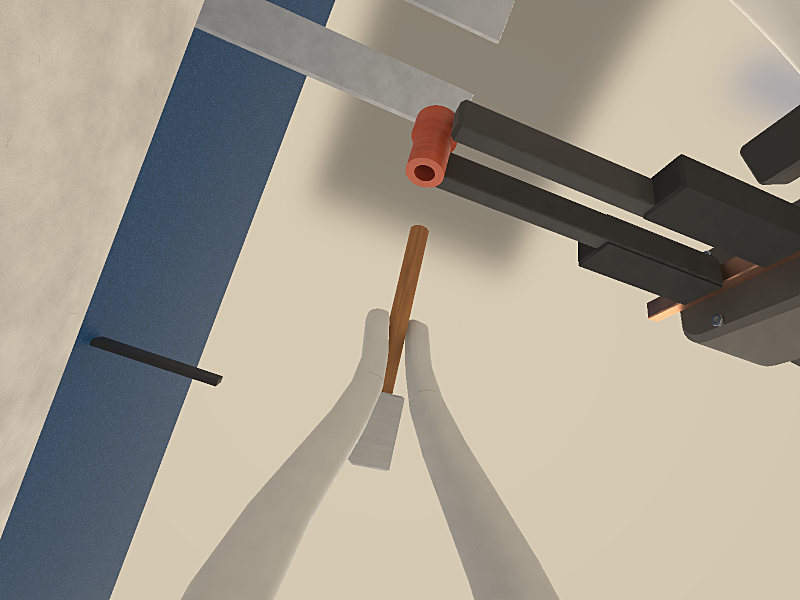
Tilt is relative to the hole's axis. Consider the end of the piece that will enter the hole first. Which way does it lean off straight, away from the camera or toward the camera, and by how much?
Toward the camera, 16°
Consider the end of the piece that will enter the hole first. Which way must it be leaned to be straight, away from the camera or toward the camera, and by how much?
Away from the camera, 16°
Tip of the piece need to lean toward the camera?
No
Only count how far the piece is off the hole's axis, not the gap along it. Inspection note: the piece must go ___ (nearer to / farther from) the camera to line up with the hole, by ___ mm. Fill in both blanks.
Farther from, 1.1 mm
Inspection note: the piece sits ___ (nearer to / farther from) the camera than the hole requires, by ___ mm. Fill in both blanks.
Nearer to, 1.1 mm
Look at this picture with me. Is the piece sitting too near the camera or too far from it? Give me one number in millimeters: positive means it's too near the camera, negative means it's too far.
+1.1 mm
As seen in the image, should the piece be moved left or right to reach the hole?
Left
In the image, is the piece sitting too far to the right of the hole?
Yes
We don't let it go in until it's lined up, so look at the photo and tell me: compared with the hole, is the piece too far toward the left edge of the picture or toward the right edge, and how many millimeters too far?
Toward the right edge, 3.0 mm
